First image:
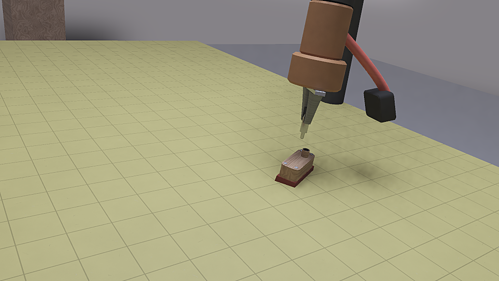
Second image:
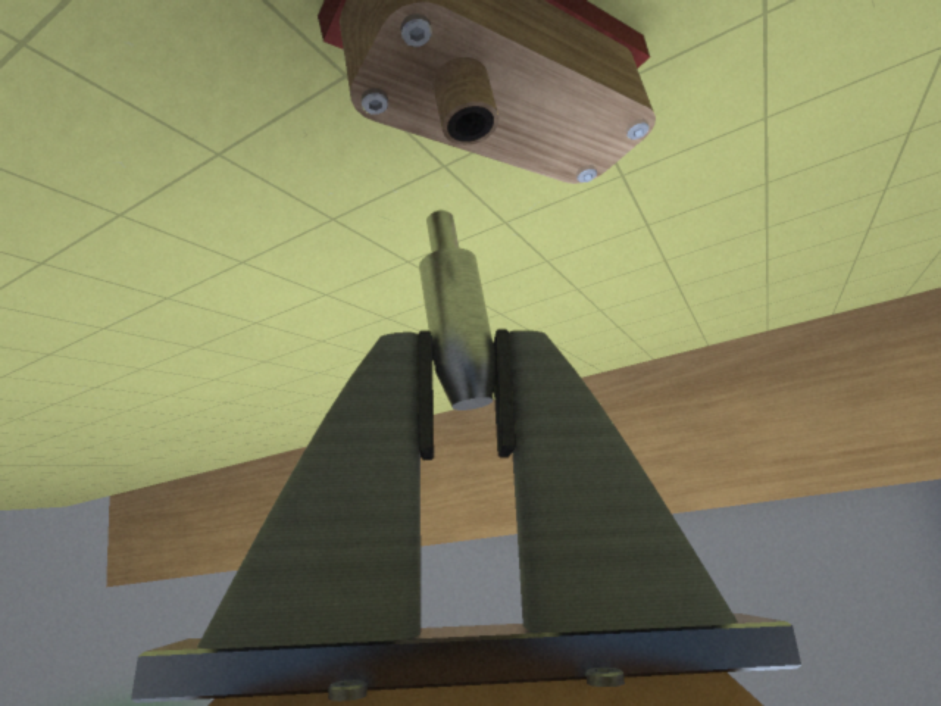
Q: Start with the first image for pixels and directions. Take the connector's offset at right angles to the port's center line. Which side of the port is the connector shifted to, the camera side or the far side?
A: The far side, 6.0 mm.
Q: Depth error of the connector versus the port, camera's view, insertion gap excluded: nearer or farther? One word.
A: farther
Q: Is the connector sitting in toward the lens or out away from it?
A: out
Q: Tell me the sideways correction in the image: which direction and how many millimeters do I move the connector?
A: Right, 10.7 mm
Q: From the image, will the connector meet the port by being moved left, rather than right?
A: No
